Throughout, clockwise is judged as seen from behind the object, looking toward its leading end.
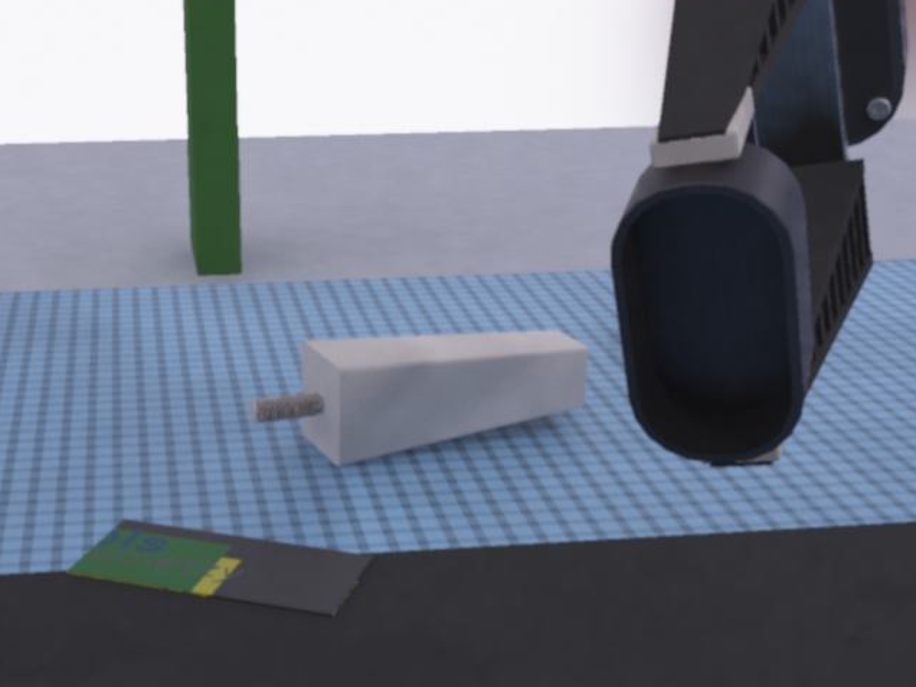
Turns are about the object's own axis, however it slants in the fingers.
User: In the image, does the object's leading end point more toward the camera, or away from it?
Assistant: Toward
